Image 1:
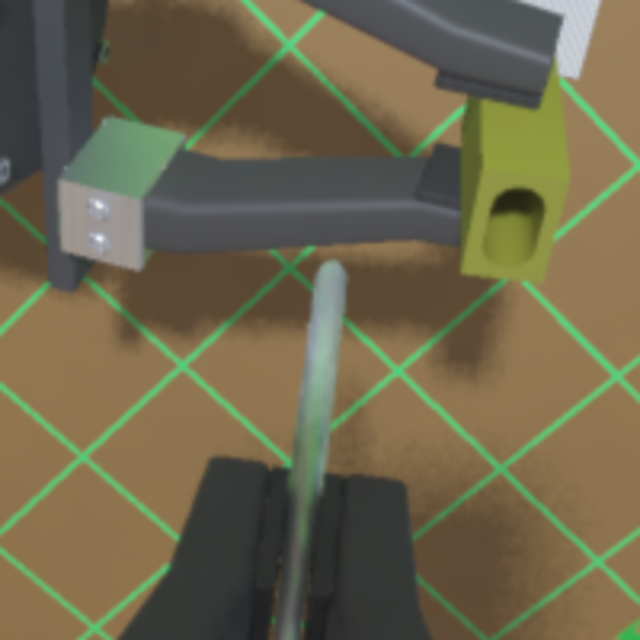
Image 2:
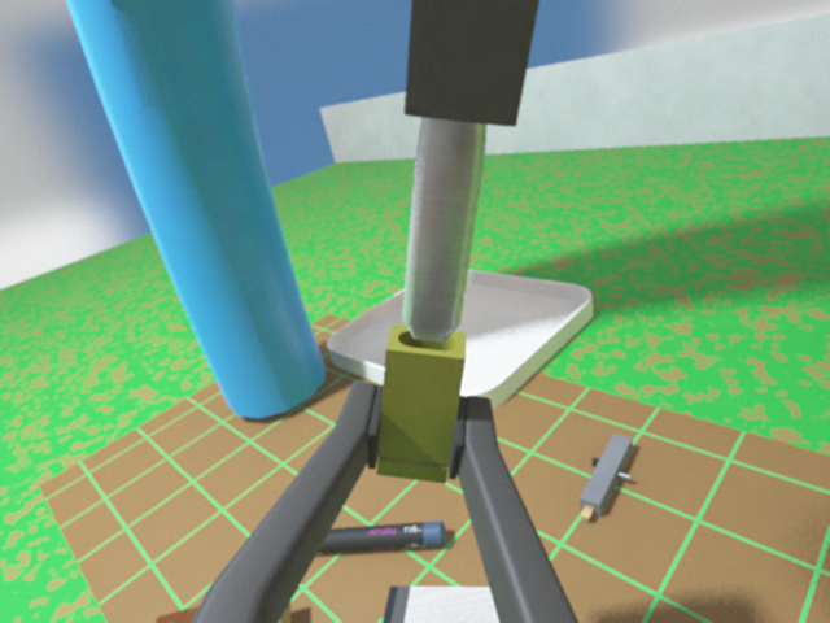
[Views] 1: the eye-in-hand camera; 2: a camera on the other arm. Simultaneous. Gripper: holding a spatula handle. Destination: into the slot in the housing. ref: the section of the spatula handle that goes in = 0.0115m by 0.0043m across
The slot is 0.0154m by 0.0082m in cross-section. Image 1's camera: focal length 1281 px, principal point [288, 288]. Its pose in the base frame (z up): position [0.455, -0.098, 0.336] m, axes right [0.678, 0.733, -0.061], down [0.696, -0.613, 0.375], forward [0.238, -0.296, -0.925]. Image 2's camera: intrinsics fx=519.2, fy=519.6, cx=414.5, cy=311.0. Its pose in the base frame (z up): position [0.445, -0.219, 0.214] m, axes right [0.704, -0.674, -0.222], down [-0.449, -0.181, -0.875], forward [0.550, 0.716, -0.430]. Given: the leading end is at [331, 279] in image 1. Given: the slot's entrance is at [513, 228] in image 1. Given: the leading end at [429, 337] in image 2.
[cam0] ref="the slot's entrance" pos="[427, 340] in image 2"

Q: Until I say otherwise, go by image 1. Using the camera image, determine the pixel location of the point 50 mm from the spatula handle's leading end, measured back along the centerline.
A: [296, 556]
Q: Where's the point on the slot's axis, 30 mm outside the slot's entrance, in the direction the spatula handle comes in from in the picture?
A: [519, 362]
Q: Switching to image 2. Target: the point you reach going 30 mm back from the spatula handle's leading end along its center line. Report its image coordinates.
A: [446, 189]
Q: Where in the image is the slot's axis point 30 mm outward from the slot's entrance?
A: [440, 231]
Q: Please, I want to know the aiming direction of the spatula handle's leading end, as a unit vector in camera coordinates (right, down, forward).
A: [-0.08, 0.88, 0.48]
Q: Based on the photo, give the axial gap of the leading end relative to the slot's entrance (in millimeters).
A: 17.2 mm
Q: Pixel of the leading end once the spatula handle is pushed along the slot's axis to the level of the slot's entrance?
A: [421, 405]
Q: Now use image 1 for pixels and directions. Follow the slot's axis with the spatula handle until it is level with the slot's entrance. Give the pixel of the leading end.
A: [340, 208]
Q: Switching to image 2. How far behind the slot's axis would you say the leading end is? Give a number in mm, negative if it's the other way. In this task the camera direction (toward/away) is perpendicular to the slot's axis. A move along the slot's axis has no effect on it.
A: -26.7
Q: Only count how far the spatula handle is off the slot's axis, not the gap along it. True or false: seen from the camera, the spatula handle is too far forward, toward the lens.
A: True
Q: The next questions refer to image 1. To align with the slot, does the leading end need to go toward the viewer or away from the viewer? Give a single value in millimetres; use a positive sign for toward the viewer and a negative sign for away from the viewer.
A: -2.7
